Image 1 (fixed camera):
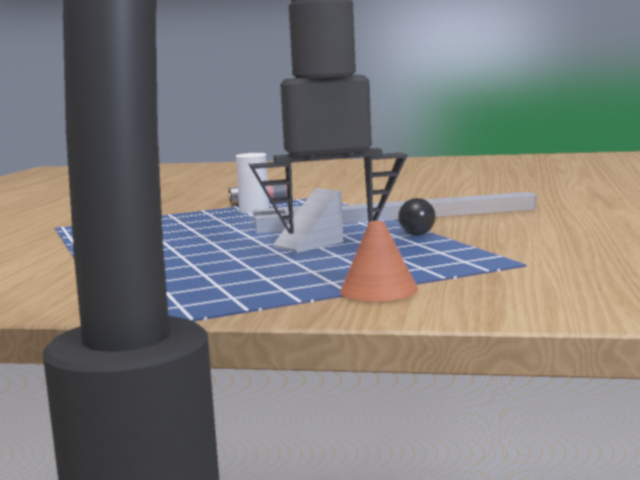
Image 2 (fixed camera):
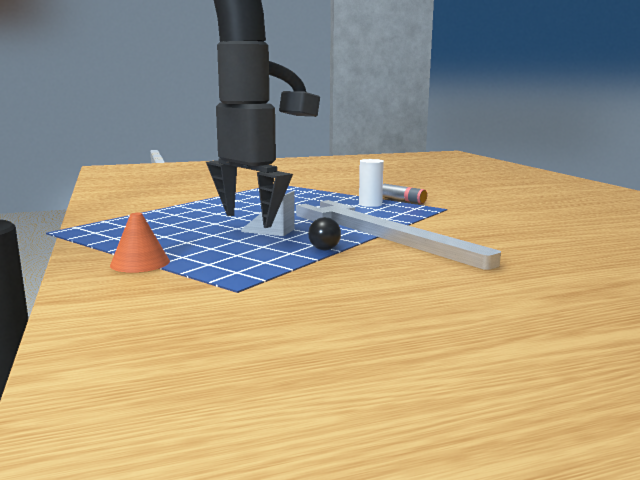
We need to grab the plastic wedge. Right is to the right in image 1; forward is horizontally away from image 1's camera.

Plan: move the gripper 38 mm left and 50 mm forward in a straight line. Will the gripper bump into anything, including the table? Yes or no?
Yes
